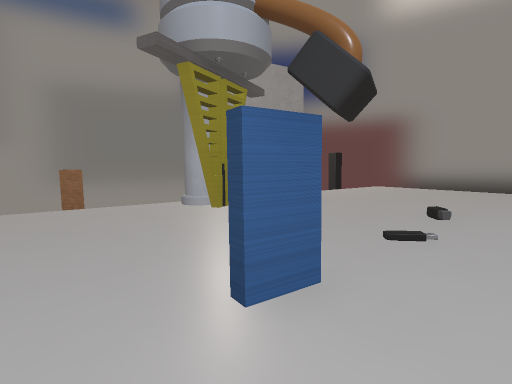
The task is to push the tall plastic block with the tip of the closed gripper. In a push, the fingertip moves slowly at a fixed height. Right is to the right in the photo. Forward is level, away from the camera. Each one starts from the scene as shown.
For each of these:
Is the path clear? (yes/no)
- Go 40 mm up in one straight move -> yes
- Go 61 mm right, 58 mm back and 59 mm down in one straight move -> no
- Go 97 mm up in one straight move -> yes
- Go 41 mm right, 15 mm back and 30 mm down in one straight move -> no
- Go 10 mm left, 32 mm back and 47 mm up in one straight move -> yes
